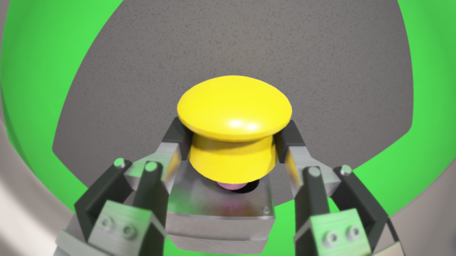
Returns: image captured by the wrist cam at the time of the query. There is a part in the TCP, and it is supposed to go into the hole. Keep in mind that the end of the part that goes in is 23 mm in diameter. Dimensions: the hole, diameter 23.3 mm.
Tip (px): [232, 176]
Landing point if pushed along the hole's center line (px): [232, 182]
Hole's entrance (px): [241, 179]

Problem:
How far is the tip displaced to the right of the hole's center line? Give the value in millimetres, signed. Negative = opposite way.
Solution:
-6

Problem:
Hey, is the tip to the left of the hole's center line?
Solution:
Yes
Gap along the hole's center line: 6 mm
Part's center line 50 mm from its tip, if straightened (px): [231, 106]

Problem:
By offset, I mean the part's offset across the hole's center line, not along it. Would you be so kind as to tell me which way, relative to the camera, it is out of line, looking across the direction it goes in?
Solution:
Toward the camera
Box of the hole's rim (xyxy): [224, 167, 258, 192]
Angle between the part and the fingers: 90.0°
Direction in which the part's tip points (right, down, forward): [0.00, 0.83, 0.56]
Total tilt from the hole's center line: 2.7°
